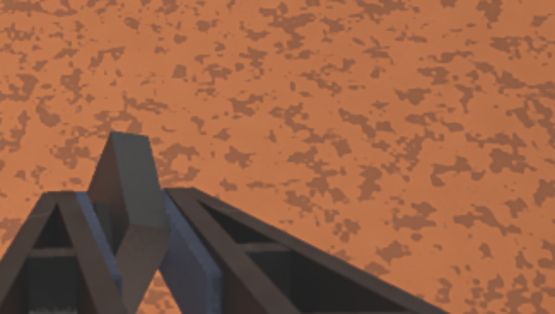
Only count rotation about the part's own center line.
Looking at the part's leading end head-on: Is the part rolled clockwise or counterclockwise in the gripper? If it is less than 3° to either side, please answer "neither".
Counterclockwise
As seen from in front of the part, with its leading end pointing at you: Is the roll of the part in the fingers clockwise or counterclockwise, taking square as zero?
Counterclockwise
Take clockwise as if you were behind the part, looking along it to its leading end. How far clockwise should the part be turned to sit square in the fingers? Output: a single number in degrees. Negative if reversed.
-14
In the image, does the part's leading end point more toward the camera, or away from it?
Away
